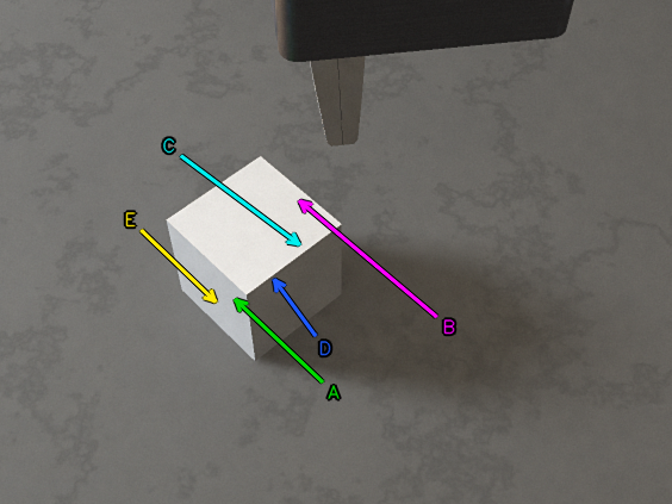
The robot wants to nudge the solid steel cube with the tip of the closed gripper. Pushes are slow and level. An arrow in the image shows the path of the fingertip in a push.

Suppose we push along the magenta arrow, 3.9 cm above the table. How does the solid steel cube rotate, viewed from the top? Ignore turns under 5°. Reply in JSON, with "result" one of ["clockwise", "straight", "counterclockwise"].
{"result": "counterclockwise"}
